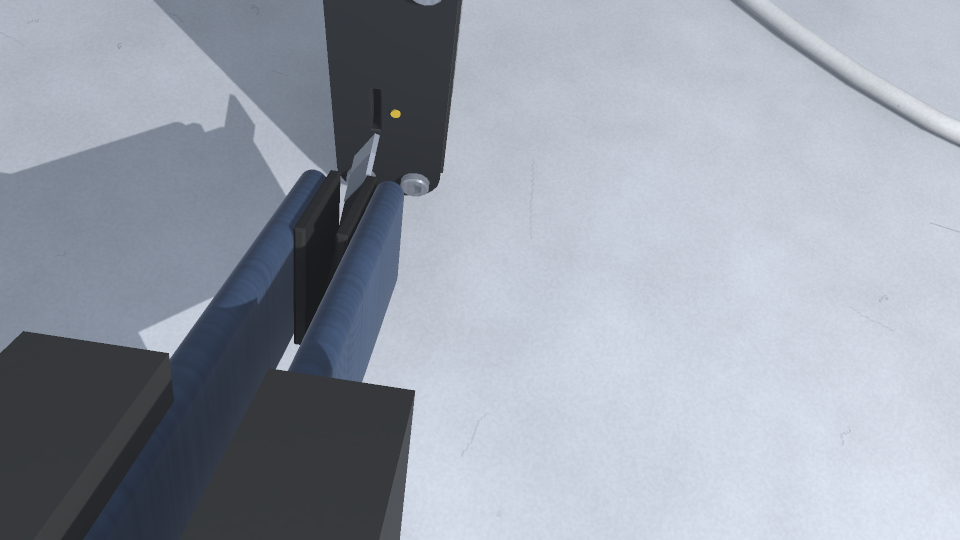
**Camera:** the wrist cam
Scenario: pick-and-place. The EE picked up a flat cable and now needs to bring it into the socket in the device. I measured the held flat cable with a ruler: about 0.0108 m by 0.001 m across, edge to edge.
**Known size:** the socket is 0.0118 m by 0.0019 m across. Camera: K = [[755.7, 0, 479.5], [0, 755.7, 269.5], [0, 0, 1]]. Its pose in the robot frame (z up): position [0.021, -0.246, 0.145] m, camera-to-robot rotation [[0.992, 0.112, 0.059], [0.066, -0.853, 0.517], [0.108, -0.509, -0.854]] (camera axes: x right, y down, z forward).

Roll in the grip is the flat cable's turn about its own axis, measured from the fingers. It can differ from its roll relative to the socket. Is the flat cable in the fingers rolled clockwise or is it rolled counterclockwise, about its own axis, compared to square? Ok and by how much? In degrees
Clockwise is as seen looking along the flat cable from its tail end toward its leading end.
27 degrees clockwise
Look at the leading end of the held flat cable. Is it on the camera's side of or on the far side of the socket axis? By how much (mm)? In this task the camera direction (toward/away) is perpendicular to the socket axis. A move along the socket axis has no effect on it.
4 mm to the camera's side
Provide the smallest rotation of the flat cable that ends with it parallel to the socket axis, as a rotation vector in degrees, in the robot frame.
[-10, 0, 3]
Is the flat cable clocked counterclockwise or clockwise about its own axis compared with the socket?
Clockwise
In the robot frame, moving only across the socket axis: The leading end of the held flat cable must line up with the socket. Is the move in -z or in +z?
-z
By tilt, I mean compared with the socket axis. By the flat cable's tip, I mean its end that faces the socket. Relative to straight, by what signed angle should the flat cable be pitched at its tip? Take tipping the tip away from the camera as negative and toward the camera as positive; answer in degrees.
-10°
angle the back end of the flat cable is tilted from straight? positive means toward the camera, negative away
-10°
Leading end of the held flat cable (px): [366, 146]
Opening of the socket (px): [375, 110]
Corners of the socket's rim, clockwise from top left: [370, 89], [380, 90], [380, 130], [371, 129]
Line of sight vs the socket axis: 48 degrees
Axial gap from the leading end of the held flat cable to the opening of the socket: 13 mm
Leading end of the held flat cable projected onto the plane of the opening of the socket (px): [375, 96]
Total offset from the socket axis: 4 mm
